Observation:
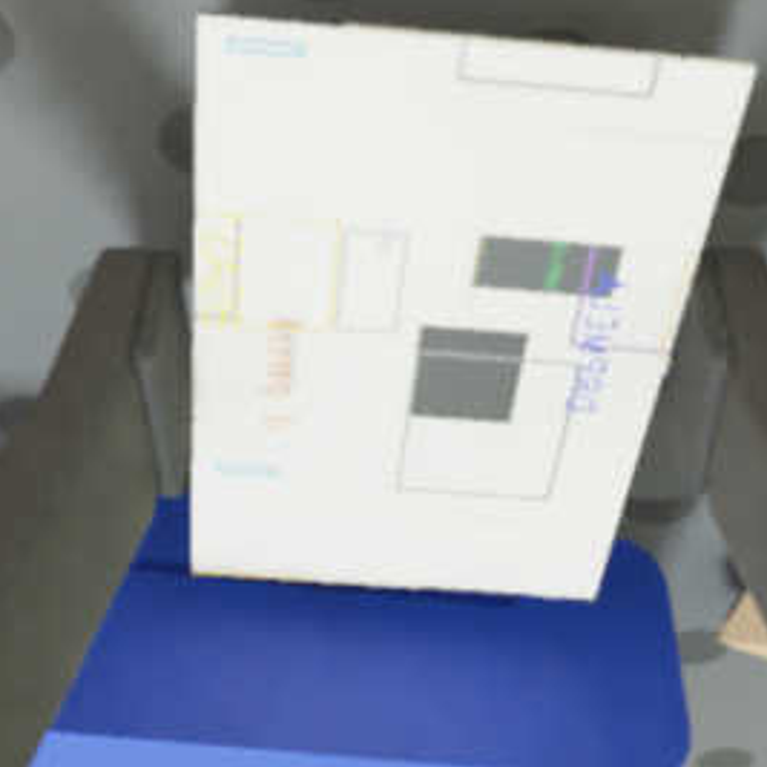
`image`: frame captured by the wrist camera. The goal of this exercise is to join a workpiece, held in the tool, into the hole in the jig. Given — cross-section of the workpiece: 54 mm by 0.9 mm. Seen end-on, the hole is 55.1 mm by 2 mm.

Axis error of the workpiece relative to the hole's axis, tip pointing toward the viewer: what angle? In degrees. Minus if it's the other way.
2
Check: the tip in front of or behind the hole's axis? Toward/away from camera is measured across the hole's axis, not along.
In front
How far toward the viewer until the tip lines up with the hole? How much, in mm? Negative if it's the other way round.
-2.9
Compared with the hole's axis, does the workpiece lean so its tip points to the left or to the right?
Right
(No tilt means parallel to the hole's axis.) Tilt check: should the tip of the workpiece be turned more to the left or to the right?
left
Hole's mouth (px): (323, 582)
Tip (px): (394, 583)
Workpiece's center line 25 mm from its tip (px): (414, 459)
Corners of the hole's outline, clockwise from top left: (129, 557), (512, 595), (513, 607), (127, 569)
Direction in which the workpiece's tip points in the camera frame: [-0.11, 0.80, 0.59]
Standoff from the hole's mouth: 8.4 mm
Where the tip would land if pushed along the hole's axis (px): (385, 617)
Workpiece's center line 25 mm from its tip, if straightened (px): (426, 469)
